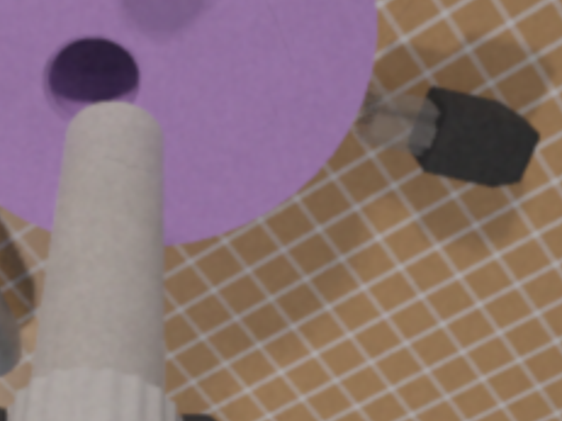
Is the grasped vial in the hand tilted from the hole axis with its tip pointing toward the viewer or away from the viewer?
Toward
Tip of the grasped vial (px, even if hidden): (115, 137)
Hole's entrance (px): (94, 82)
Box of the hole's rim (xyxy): [48, 39, 140, 124]
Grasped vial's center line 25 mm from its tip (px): (107, 240)
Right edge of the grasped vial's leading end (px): (159, 140)
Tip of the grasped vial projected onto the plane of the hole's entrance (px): (116, 90)
